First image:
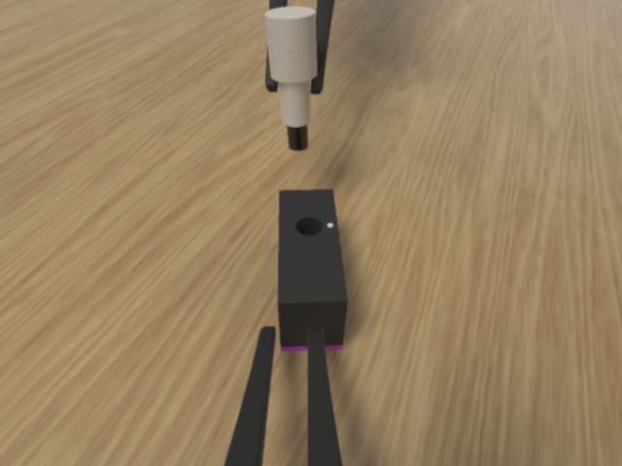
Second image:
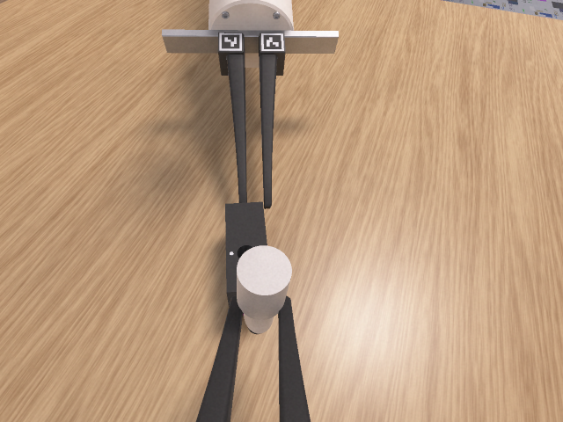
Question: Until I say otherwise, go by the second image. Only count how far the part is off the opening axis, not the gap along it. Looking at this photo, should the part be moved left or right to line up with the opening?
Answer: It should be moved left.
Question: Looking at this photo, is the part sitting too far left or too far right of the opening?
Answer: It's sitting too far right.
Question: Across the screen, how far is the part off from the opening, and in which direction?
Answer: 3.5 mm to the right
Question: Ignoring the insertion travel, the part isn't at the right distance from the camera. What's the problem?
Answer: It's too close to the camera.
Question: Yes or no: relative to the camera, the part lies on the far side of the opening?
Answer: No
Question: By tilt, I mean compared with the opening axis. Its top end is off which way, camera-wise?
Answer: Toward the camera.
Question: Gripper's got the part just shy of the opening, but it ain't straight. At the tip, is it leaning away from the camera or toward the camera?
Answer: Away
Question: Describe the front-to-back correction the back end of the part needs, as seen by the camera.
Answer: Leaning away from the camera
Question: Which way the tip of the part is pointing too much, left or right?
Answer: It points too much to the left.
